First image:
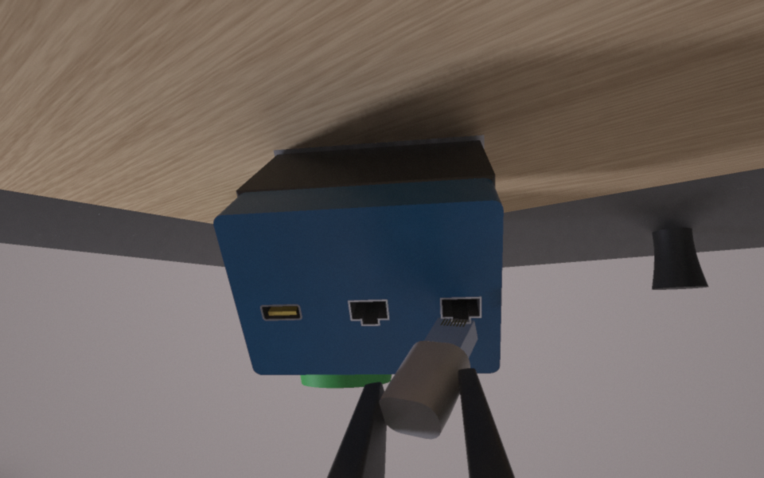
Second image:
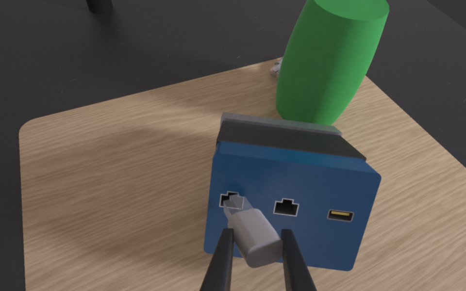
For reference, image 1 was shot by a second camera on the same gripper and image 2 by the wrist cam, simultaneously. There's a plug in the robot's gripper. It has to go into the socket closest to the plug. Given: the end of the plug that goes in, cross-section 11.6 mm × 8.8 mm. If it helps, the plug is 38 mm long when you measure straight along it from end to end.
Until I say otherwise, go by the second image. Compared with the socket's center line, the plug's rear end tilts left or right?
right
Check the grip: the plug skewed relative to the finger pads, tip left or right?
left
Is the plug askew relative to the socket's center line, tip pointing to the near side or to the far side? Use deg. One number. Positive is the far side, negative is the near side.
-1
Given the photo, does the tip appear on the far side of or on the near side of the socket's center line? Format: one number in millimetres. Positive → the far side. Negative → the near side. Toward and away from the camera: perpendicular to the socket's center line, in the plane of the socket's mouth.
-2.7
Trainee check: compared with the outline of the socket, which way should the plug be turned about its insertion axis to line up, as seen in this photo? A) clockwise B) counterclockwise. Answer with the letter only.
A
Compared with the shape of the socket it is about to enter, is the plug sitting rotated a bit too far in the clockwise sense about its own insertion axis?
No
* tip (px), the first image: (458, 327)
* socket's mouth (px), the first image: (460, 307)
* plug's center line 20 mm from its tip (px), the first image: (434, 370)
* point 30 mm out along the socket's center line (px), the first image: (468, 373)
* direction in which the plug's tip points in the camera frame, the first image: [0.45, -0.42, 0.79]
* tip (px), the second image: (234, 203)
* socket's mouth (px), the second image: (231, 201)
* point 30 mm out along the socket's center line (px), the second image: (228, 236)
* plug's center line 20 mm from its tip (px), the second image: (248, 226)
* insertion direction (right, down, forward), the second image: [0.04, -0.31, 0.95]
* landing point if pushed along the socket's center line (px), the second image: (234, 197)
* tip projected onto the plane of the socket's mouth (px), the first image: (456, 315)
